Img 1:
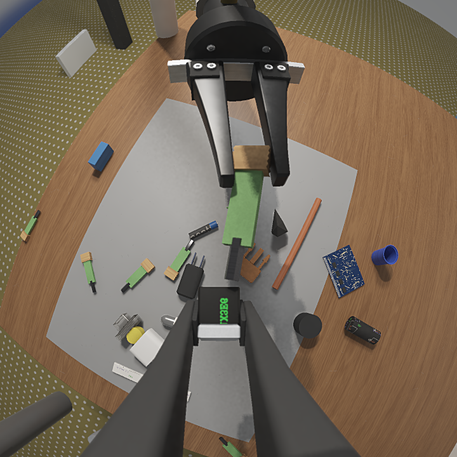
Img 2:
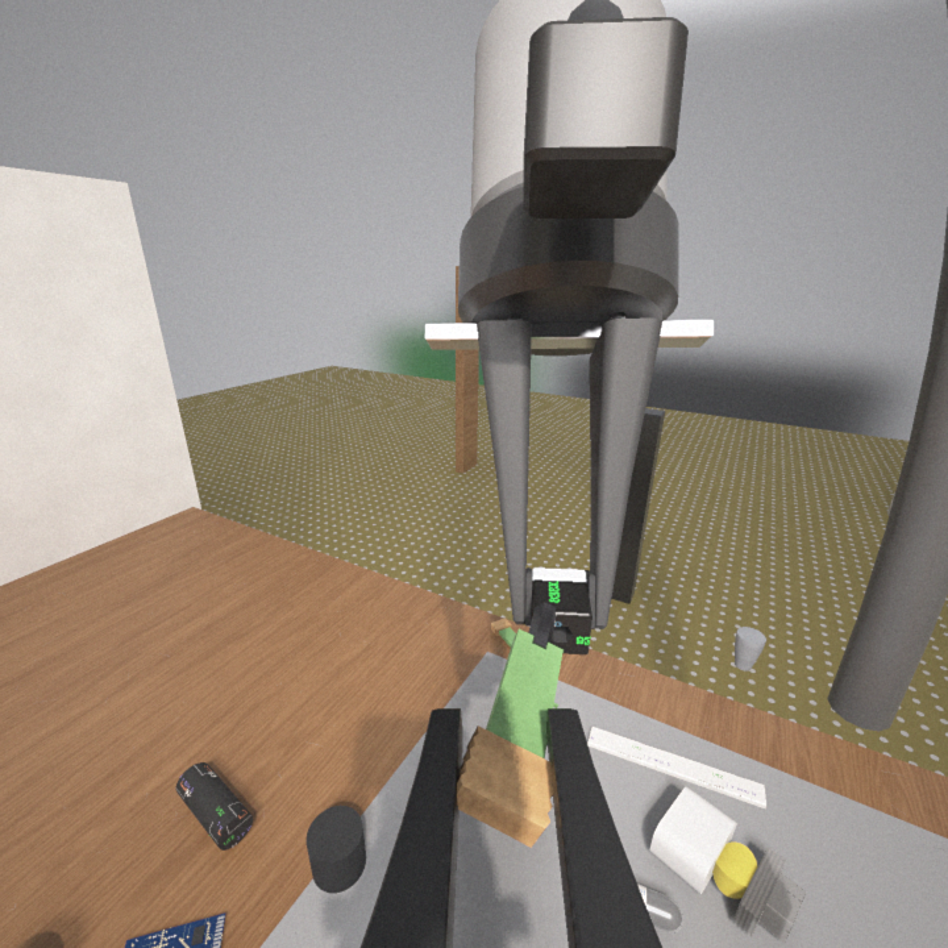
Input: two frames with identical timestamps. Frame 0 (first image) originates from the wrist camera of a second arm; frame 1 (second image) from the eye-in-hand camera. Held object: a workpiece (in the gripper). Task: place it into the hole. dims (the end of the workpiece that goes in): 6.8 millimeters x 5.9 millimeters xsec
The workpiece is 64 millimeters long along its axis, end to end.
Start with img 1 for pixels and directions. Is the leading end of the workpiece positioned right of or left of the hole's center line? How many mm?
Right, 5.5 mm

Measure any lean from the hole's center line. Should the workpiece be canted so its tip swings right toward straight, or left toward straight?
Right

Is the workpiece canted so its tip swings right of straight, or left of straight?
Left

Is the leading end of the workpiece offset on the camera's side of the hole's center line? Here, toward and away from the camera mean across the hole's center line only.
Yes

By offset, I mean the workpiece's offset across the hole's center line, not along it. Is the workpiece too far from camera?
No

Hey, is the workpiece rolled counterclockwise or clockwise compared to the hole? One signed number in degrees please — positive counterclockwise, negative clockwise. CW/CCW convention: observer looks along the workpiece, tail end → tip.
-20

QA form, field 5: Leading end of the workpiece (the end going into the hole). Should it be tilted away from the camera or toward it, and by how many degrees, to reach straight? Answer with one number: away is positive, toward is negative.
-4°

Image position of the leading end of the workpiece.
(231, 280)

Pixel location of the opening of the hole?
(219, 288)

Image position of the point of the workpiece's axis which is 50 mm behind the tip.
(249, 174)

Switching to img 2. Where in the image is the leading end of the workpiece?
(545, 611)

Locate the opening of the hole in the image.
(561, 634)

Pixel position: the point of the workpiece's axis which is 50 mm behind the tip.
(511, 753)

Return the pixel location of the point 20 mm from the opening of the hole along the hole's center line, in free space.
(564, 686)

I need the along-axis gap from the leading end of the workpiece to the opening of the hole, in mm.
2.6 mm

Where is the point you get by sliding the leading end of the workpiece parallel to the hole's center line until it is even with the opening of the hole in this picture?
(545, 605)

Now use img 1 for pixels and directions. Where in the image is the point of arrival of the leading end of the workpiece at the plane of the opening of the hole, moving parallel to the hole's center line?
(231, 286)

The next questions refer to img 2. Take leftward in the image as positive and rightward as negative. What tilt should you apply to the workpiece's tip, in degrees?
10°

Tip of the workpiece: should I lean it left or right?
Left.
